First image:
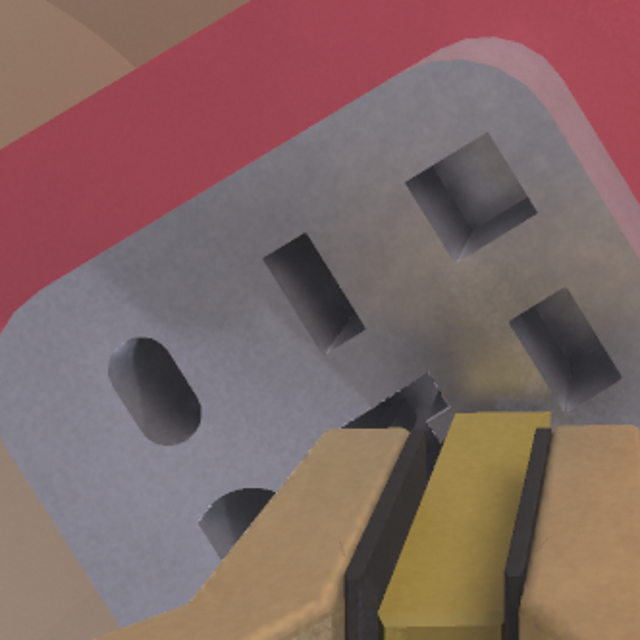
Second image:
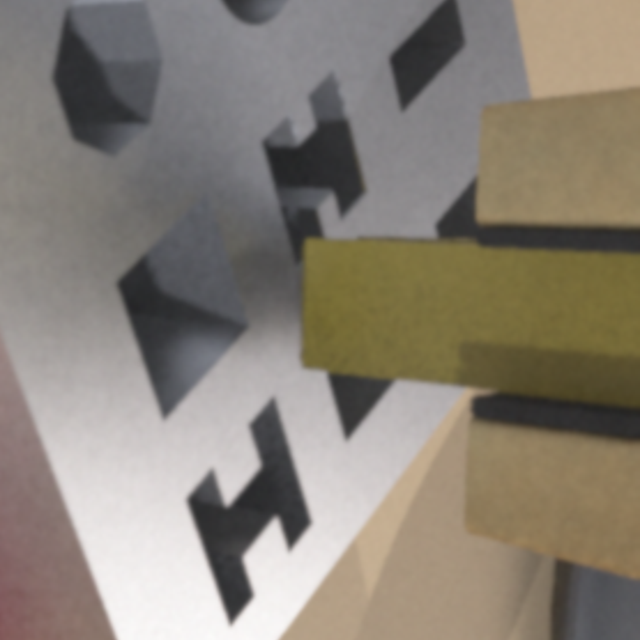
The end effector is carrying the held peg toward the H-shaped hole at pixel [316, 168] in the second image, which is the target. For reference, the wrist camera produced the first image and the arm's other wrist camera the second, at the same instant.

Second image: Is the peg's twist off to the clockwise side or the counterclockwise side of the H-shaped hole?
clockwise
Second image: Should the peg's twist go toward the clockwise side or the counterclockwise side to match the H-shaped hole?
counterclockwise
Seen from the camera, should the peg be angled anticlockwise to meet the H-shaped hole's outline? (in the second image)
Yes
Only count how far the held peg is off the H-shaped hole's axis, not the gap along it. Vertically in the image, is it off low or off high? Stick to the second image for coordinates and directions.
Low
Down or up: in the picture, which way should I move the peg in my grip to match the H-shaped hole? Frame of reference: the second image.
up
